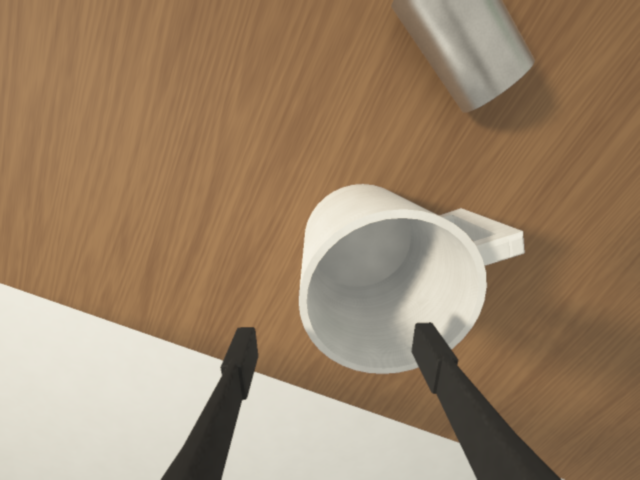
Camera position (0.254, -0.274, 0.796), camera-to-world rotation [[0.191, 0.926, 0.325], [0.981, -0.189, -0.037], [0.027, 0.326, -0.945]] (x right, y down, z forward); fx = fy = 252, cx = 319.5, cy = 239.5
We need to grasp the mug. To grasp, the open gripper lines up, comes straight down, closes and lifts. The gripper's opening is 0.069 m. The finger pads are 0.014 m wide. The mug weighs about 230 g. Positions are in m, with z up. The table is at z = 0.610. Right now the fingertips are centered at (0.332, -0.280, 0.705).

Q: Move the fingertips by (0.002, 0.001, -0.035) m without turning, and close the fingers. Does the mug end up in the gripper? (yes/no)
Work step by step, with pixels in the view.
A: Open fingertips: (273, 301) and (392, 298)
Their height above the table: 0.060 m
Way in: clear.
The fingers overlap it by 0.027 m from their tips.
Width at the pads: 0.010 m
Once gripped, the pads press on it head-on.
Weight: about 230 g
Center of mass: (377, 255), 0.046 m horizontally from the middle of where it's gripped
The pads can hold that.
Answer: yes
